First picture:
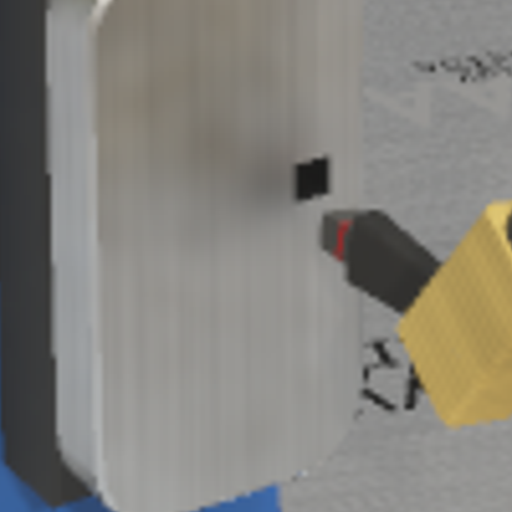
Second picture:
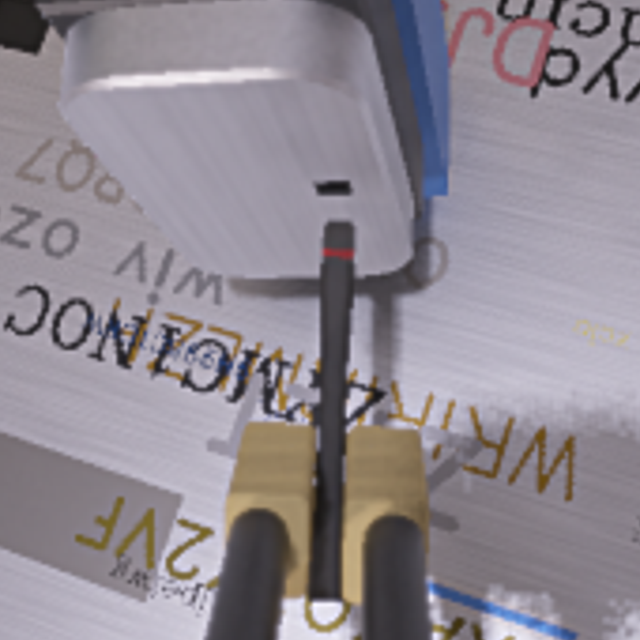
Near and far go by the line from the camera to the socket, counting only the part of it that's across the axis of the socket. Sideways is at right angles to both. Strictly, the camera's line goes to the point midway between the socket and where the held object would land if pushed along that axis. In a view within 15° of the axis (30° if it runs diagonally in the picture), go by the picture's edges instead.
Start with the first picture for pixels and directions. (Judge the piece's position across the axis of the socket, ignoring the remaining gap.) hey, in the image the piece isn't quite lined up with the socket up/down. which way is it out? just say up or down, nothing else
down
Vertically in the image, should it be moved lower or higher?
Higher
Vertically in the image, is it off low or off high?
Low
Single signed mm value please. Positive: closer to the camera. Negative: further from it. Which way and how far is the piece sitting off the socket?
-3
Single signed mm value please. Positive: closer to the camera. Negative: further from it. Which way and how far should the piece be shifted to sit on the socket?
3
